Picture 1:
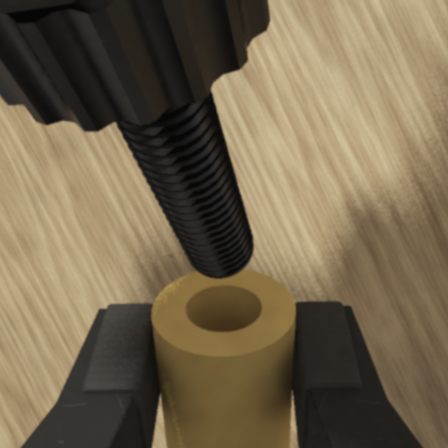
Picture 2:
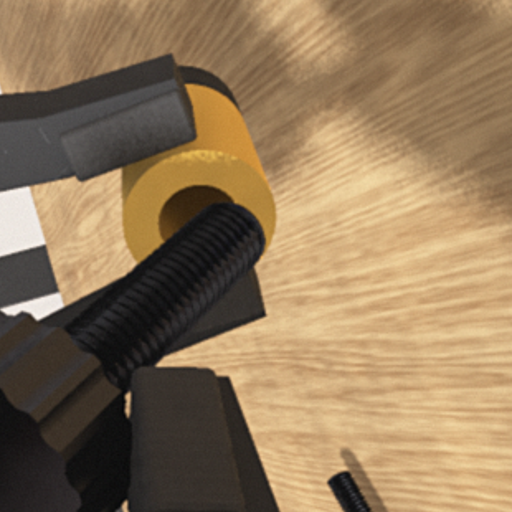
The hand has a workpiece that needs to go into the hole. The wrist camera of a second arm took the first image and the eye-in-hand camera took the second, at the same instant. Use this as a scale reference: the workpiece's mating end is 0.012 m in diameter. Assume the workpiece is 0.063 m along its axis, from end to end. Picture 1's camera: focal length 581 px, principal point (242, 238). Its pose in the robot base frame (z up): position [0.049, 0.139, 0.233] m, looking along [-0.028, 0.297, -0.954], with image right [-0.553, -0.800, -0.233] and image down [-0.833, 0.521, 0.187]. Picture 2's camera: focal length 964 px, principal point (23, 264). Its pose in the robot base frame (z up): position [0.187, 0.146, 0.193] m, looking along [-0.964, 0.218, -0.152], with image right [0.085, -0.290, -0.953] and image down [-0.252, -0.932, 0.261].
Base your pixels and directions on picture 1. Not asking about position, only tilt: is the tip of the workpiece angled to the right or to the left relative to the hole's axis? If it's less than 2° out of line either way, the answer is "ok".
Right

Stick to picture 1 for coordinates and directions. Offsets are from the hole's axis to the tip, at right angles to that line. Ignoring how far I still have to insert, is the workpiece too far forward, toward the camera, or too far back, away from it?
It's too far back.

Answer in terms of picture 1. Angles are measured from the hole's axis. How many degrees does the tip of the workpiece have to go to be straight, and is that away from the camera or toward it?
31°, toward the camera

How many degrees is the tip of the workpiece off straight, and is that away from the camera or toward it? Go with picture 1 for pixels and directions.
31°, away from the camera
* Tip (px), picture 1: (221, 249)
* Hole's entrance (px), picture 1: (223, 307)
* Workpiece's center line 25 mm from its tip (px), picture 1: (188, 167)
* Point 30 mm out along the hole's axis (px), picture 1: (218, 146)
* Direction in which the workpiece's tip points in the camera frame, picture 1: [0.15, 0.46, 0.88]
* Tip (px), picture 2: (231, 234)
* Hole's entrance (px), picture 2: (198, 222)
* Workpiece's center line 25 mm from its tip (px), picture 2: (150, 309)
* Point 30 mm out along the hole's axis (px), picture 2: (216, 311)
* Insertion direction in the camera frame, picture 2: [0.08, -0.45, 0.89]
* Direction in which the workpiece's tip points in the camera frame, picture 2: [0.60, -0.44, 0.67]
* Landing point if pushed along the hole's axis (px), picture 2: (225, 210)
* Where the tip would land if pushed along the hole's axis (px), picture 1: (222, 291)
